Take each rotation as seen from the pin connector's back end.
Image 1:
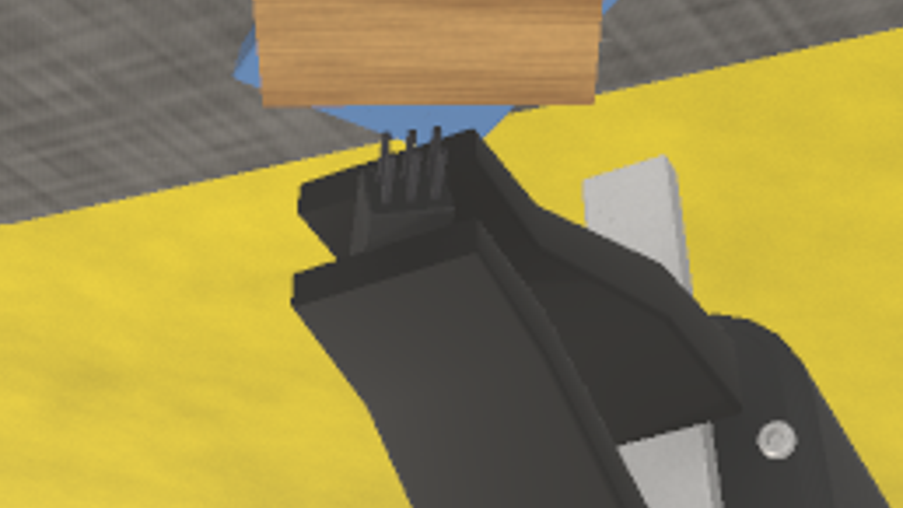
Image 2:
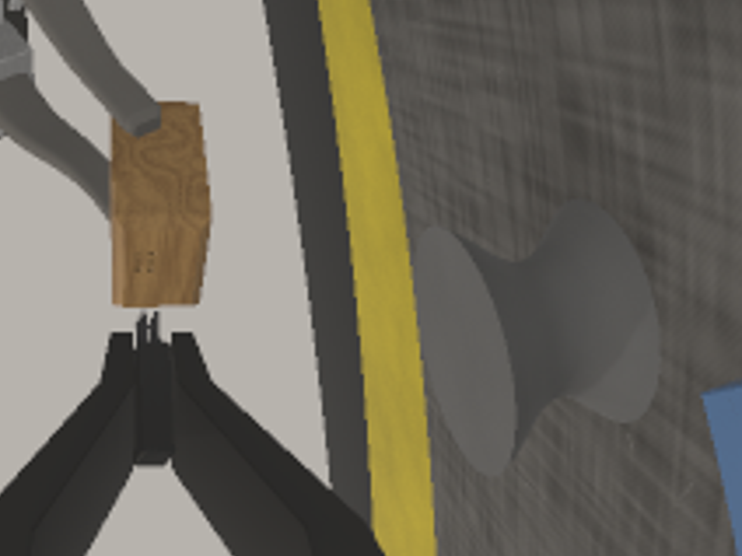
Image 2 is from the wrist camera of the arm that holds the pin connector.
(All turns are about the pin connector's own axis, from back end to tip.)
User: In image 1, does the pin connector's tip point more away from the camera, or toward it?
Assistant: Toward

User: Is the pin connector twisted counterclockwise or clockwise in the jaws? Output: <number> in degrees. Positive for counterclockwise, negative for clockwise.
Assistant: -11
